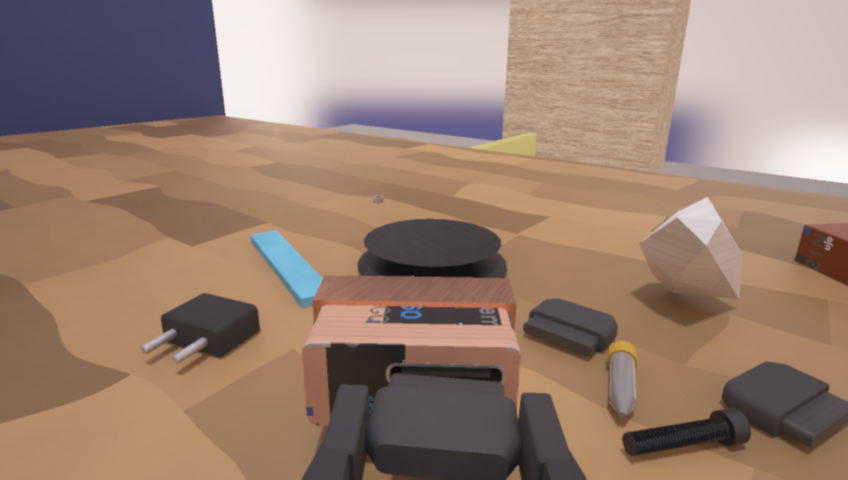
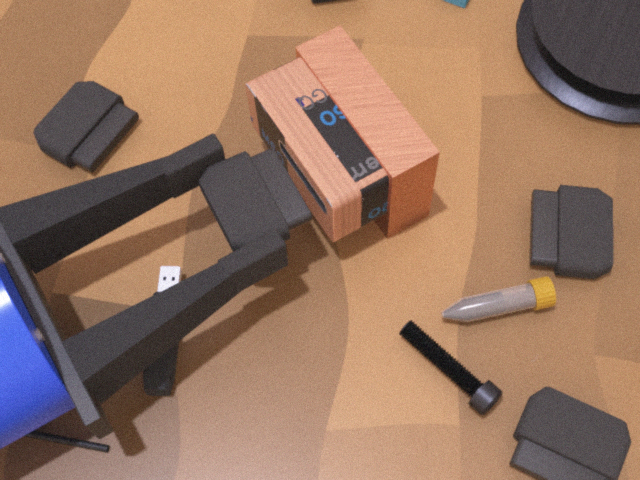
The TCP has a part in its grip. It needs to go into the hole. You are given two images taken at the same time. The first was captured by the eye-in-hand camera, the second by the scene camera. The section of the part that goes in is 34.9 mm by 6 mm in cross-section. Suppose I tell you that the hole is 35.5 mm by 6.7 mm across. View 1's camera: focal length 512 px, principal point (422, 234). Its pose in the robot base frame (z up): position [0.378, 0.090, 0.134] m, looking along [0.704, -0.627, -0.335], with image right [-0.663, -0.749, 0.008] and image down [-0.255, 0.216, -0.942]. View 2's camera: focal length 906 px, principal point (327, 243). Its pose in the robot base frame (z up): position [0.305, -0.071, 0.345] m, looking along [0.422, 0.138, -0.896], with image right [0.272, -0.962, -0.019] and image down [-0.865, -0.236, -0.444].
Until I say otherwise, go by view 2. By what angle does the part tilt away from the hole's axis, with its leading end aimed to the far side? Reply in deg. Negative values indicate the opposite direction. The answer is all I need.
-1

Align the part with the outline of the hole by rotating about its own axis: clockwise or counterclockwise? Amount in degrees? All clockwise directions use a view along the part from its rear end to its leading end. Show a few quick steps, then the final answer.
Across its leading end, its midline runs from (272, 149) to (312, 218)
Matched to the hole, that would run from (272, 149) to (312, 217)
So it's rolled about 1° clockwise
So: 1° counterclockwise
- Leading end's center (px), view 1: (446, 385)
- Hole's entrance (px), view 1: (445, 375)
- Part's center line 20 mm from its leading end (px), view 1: (443, 429)
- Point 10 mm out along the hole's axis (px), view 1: (446, 395)
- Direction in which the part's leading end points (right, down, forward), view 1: [0.09, -0.32, 0.94]
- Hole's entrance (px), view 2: (302, 176)
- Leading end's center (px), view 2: (292, 183)
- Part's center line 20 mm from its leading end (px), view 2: (245, 203)
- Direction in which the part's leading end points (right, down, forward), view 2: [0.89, -0.41, 0.20]
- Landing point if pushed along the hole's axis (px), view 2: (302, 177)
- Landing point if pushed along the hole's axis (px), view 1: (446, 376)

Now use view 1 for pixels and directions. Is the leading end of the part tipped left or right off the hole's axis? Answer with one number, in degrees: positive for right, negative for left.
4
